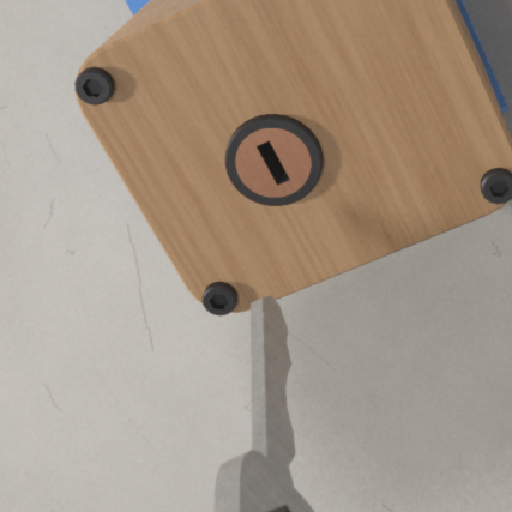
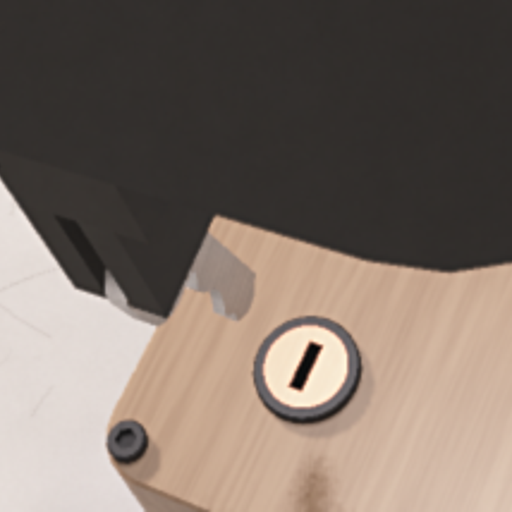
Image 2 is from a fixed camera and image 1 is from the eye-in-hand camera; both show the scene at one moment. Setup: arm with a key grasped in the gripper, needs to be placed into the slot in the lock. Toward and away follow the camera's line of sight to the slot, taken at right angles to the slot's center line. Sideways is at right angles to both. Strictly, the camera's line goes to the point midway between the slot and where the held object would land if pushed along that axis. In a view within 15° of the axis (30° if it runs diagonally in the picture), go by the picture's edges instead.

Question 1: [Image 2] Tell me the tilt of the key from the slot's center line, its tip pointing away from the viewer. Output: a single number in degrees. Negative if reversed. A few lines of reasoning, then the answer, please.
Tip at (245, 301)
20 mm back along its center line: (207, 270)
If it were straight, that would be at (215, 237)
The difference has a component of 23.5 px toward the viewer
At about 6.36 px/mm, that's 23.5 / 6.36 = 3.7 mm
Its rear end leans asin(3.7 / 20) = 11° that way, so its tip points away from the viewer
So: 11

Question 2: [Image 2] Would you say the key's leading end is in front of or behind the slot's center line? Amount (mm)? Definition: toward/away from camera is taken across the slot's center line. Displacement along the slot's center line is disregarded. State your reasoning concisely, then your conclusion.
Image 2: tip at (245, 301), slot at (305, 366)
Image 1: tip at (269, 303), slot at (273, 163)
Let g be the gap along the axis, d the offset away from image 2's camera, and s the offset to the right in image 2
s ≈ -4.1 mm
In image 2 it looks 12.0 mm out along the axis: 0.44 g + 0.9 d + 0.01 s = 12.0
In image 1 it looks 5.1 mm across the axis (right is positive): -1.0 d - 0.01 s = 5.1
Solving: g = 37.7 mm, d = -5.1 mm
So: 5.1 mm in front

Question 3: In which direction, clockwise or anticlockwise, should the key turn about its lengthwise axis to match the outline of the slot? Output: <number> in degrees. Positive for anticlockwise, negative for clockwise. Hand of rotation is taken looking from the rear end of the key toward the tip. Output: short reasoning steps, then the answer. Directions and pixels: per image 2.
Across its tip, its midline runs from (243, 309) to (248, 293)
Matched to the slot, that would run from (242, 309) to (248, 293)
So it's rolled about 2° anticlockwise
So: -2
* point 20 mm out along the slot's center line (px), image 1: (258, 213)
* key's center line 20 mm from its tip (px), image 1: (274, 417)
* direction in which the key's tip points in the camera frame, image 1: [-0.13, -0.49, 0.86]
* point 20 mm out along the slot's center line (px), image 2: (281, 312)
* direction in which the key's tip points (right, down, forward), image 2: [0.24, 0.44, 0.87]
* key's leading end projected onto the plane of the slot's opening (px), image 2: (295, 404)
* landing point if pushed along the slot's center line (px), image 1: (294, 189)
